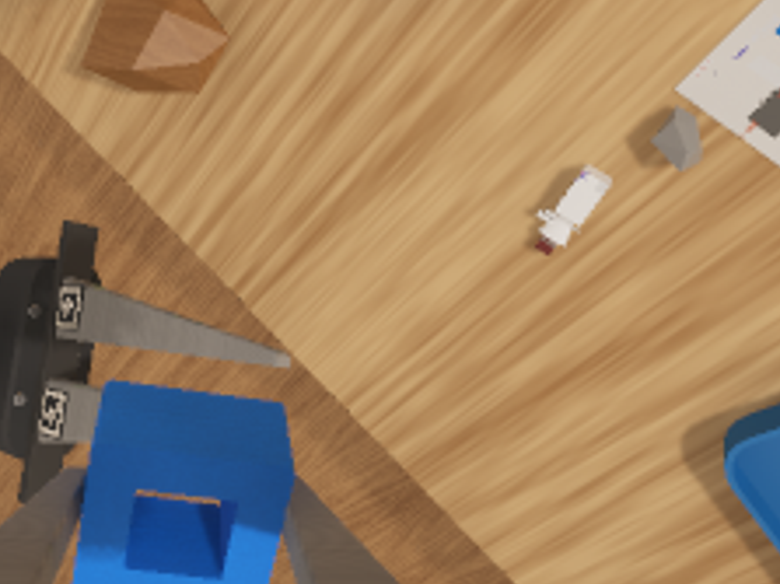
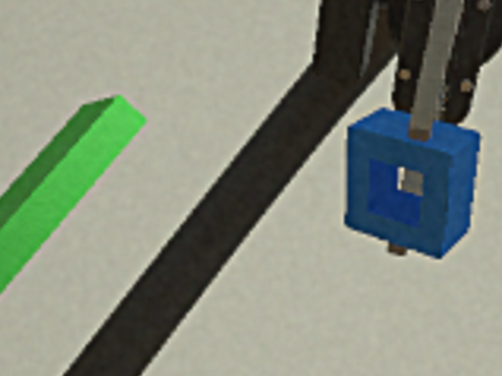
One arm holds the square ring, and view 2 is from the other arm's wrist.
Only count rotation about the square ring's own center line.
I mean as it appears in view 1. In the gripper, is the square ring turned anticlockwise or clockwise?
clockwise

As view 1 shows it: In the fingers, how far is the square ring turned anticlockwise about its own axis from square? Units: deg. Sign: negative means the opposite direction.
-7

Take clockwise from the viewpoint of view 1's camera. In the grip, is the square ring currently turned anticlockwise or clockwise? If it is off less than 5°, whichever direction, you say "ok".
clockwise

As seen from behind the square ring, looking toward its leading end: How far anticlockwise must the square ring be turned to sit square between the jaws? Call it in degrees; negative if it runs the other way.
7
